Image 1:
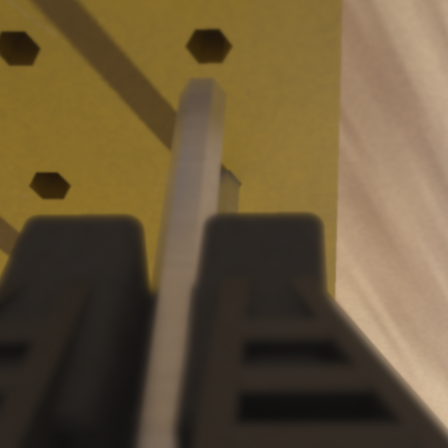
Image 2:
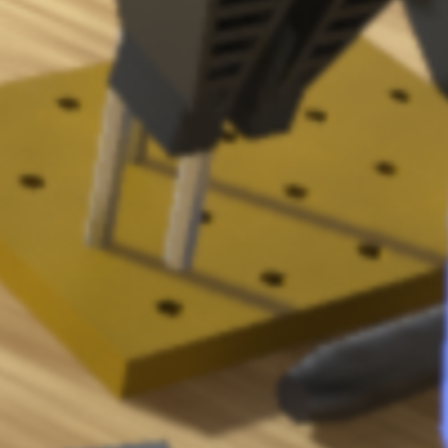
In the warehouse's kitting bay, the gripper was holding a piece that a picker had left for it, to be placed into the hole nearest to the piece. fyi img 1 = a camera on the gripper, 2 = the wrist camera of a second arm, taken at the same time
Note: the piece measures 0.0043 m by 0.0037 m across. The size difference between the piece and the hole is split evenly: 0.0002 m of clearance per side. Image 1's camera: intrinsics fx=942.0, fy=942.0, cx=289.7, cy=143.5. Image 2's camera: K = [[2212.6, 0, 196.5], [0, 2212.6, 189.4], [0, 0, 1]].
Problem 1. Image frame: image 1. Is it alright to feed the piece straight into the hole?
Yes. It's lined up and straight, so slide it straight in.
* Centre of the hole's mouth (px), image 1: (208, 46)
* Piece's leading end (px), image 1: (203, 92)
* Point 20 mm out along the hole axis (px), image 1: (192, 183)
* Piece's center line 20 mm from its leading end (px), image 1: (184, 251)
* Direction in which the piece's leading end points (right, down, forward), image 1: [0.00, -0.64, 0.77]
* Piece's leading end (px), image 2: (177, 263)
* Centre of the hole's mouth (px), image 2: (170, 308)
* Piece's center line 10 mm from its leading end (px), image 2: (188, 203)
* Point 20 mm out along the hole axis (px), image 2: (191, 188)
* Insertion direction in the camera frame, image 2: [-0.16, 0.85, 0.51]
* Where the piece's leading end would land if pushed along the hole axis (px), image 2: (169, 307)
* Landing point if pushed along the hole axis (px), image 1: (208, 46)
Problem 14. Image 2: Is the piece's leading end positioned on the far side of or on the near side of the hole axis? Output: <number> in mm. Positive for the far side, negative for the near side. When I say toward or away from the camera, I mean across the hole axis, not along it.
0.0
